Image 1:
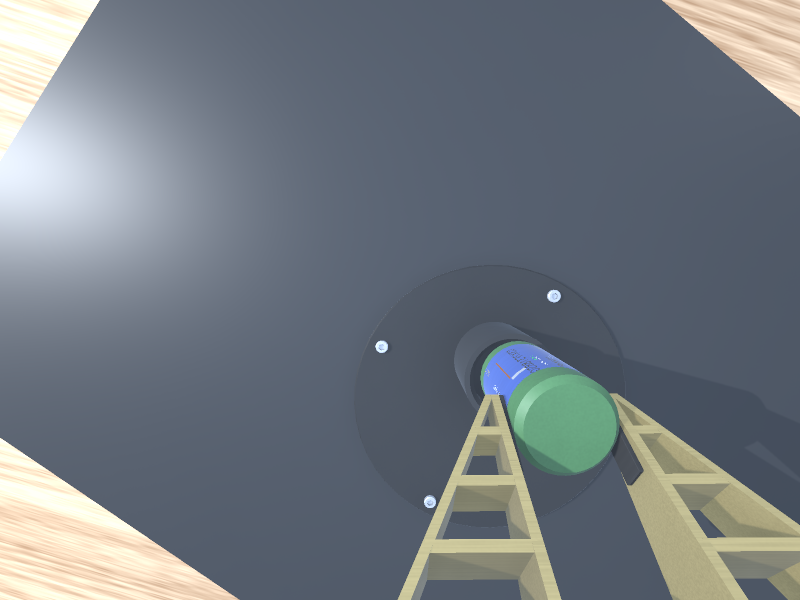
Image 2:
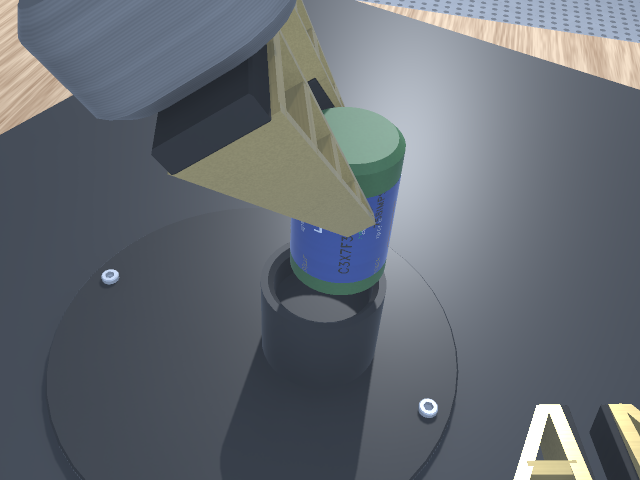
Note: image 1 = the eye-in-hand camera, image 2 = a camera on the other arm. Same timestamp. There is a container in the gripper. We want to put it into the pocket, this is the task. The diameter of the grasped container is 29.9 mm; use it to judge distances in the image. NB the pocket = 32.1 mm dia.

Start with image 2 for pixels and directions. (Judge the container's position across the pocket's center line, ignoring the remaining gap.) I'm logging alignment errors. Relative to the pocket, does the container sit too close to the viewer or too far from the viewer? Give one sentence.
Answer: It sits too far from the viewer.
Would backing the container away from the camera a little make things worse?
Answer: Yes
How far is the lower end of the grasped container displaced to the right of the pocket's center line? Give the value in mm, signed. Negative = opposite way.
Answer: 4
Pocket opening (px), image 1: (511, 379)
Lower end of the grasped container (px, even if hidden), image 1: (515, 375)
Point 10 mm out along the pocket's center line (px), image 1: (518, 387)
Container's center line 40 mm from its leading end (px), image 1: (556, 415)
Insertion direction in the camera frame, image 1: [0.01, -0.10, 1.00]
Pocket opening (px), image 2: (323, 279)
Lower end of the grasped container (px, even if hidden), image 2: (337, 263)
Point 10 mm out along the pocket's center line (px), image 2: (325, 257)
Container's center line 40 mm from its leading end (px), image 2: (347, 161)
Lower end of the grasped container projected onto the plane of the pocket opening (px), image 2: (335, 278)
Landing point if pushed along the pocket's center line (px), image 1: (510, 370)
